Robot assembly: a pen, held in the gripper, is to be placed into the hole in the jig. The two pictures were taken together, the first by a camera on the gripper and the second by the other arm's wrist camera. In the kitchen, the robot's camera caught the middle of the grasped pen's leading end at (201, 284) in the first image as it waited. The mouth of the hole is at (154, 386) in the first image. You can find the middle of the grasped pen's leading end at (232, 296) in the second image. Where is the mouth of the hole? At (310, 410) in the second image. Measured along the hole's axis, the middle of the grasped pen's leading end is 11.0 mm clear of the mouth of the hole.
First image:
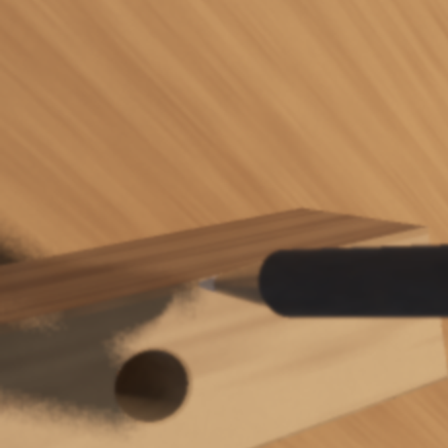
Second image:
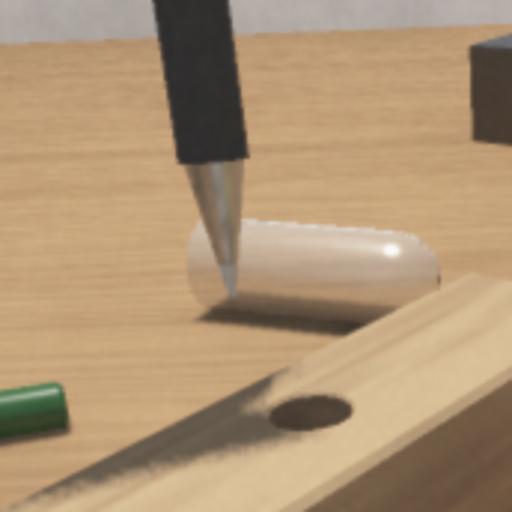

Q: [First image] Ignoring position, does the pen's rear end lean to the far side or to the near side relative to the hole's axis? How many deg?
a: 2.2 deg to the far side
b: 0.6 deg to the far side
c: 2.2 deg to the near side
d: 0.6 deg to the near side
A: a
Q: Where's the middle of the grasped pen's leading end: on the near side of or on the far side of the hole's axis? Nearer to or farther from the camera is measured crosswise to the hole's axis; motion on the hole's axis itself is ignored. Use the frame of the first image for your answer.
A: Near side
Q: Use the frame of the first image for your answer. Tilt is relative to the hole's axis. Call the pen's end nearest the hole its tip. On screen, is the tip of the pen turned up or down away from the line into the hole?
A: down
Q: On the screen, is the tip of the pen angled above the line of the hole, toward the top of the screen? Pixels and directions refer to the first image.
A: No
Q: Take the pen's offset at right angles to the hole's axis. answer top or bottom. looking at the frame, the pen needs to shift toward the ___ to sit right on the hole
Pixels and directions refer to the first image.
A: bottom
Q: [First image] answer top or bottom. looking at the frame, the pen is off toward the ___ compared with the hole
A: top
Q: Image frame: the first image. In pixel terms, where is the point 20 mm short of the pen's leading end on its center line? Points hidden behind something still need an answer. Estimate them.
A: (302, 283)
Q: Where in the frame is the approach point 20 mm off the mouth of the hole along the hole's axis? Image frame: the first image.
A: (237, 411)
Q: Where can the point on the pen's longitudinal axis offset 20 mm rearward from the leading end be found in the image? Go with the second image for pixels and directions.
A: (210, 137)
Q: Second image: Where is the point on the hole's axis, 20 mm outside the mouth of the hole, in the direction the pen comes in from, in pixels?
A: (293, 258)
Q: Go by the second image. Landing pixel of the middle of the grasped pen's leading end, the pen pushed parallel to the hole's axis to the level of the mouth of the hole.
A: (244, 373)
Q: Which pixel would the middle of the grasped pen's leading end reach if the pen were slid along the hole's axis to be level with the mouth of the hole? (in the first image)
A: (155, 275)
